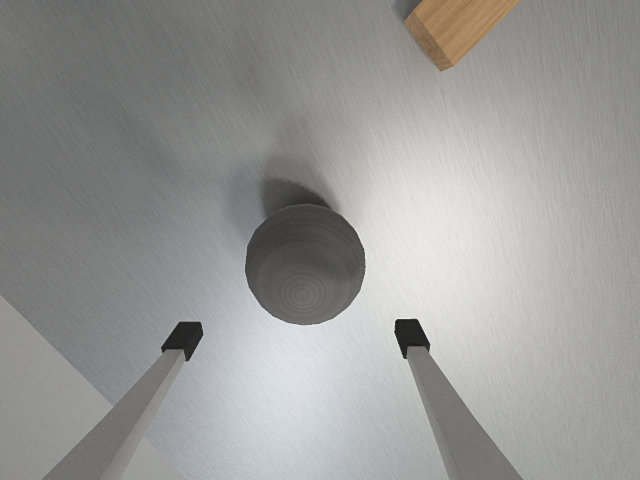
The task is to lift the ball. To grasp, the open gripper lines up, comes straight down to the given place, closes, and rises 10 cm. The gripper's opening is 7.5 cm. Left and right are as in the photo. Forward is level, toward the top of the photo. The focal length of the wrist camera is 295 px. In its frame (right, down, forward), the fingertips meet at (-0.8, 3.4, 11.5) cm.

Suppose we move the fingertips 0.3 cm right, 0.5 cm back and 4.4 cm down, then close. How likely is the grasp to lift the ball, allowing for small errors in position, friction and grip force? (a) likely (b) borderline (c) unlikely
b

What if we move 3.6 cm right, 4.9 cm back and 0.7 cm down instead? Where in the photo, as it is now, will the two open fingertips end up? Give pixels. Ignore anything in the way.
(298, 403) and (457, 402)

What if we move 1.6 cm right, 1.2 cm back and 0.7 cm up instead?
(241, 366) and (436, 364)

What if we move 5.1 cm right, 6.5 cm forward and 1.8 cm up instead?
(340, 165) and (639, 160)

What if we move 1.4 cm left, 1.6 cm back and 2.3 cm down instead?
(195, 325) and (351, 323)
